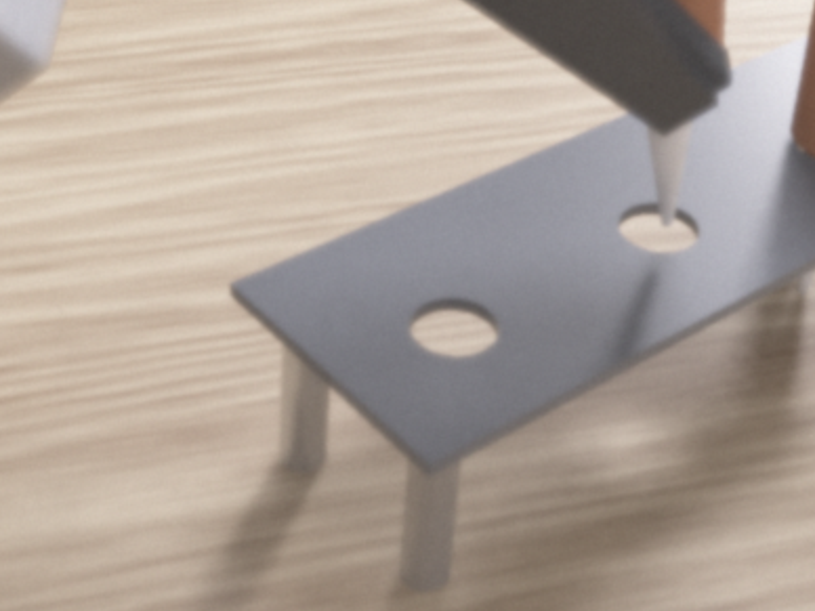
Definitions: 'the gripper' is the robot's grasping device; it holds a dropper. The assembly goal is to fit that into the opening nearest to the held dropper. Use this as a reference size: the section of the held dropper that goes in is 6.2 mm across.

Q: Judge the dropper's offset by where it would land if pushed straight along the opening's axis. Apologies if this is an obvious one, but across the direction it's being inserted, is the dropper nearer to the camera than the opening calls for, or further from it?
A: nearer
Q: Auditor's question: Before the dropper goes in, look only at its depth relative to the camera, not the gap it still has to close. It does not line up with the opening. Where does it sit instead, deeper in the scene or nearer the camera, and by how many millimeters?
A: Nearer the camera, 2.4 mm
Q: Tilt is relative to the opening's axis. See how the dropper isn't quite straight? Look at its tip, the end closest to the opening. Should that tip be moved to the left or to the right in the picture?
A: Left
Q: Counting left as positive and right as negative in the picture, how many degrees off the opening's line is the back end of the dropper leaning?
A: 5°
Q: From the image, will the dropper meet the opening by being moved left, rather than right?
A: Yes
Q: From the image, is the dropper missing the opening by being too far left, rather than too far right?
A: No
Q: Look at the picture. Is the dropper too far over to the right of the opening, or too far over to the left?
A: right
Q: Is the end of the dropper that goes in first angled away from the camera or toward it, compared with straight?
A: away
